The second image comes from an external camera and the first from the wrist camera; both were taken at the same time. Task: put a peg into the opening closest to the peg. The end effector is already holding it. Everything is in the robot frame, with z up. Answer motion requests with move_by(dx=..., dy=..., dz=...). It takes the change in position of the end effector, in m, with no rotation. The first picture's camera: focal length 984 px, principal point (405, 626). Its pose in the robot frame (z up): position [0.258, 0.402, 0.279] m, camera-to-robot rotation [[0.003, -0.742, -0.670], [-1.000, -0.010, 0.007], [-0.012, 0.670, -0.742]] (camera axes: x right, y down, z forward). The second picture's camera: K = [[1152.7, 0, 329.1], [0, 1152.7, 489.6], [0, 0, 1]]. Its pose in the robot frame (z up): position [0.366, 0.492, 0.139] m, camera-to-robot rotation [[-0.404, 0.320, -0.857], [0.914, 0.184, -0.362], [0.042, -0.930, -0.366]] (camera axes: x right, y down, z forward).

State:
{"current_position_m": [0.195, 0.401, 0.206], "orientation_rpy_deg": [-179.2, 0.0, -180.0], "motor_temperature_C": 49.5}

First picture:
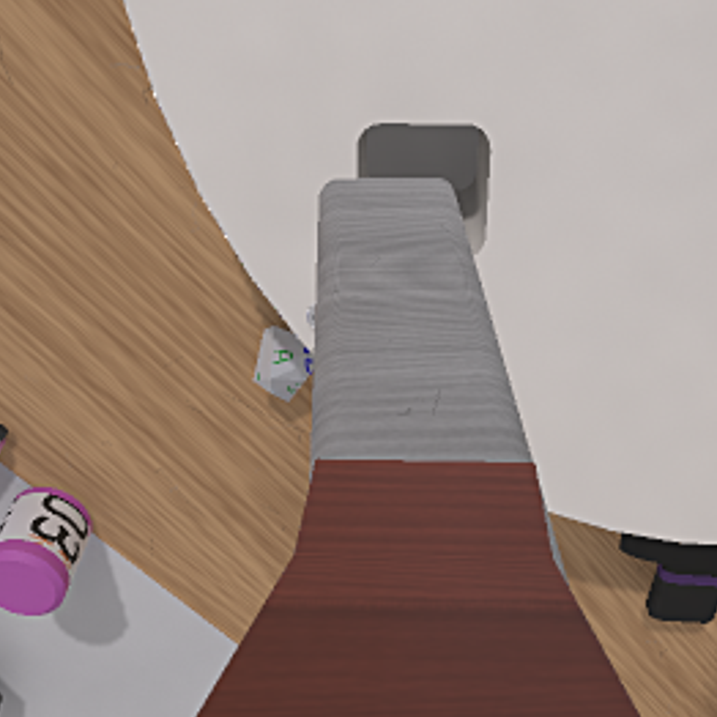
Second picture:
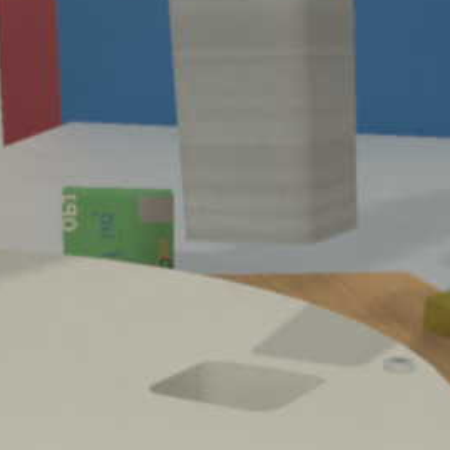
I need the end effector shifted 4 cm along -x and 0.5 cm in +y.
move_by(dx=-0.040, dy=0.005, dz=0.000)
